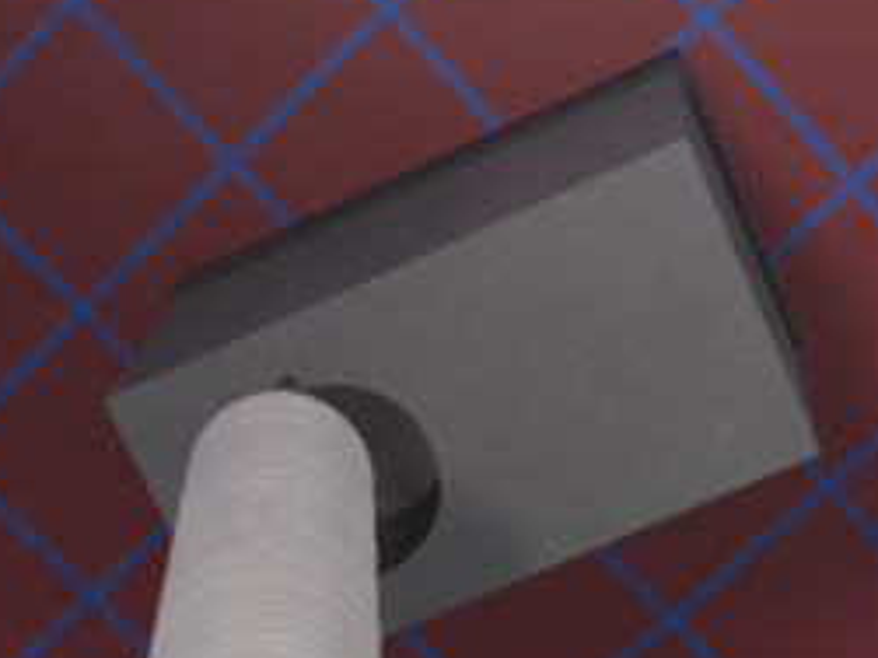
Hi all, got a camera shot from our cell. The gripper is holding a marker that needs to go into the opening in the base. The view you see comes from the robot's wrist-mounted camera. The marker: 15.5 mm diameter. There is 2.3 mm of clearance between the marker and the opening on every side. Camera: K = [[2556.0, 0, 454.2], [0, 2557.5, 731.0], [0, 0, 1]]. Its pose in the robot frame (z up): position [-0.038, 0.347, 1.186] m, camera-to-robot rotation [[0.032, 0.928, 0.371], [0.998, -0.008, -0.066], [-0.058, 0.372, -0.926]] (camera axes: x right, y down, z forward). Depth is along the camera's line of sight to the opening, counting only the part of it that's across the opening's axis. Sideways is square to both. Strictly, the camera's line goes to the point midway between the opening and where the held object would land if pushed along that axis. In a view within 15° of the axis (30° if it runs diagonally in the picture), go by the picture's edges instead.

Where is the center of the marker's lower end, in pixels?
[287, 384]
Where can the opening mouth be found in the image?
[338, 485]
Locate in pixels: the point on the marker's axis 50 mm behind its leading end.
[275, 538]
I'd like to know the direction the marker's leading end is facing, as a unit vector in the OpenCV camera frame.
[-0.04, -0.37, 0.93]
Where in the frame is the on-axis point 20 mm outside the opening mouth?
[316, 547]
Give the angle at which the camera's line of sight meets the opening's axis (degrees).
17 degrees
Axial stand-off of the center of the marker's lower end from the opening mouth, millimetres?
0.2 mm
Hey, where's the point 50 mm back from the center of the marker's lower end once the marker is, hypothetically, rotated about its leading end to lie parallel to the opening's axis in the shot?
[211, 542]
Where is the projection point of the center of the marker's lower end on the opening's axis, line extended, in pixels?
[338, 485]
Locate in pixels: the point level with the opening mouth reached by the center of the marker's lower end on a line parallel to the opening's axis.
[288, 384]
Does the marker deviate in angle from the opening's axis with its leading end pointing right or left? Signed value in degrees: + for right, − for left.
-5
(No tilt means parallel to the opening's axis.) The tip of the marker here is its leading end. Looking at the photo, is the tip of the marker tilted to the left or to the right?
To the left.
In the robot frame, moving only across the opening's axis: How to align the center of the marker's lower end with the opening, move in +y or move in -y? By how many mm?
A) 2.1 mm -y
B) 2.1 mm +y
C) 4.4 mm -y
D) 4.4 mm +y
D
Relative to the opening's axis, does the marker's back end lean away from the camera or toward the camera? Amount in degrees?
toward, 3 degrees
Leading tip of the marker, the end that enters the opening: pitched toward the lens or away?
Away
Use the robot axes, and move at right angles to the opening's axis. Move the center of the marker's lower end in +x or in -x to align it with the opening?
+x
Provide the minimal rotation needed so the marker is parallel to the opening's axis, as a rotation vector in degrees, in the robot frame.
[6, 0, 0]
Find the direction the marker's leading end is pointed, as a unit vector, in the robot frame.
[0.00, -0.10, -0.99]
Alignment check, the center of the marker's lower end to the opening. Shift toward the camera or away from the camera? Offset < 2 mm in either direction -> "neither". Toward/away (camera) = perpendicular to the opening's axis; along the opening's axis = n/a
away
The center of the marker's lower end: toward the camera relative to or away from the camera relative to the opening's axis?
toward
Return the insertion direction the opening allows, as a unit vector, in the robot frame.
[0.00, 0.00, -1.00]
